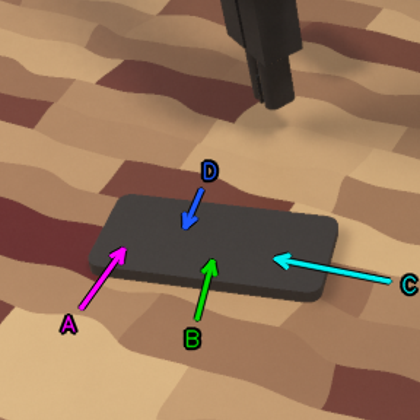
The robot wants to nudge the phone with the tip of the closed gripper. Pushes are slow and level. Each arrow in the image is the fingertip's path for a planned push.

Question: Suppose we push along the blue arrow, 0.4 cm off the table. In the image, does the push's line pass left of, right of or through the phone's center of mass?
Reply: Left of it

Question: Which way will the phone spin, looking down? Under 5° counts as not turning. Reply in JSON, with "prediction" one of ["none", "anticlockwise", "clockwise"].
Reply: {"prediction": "anticlockwise"}
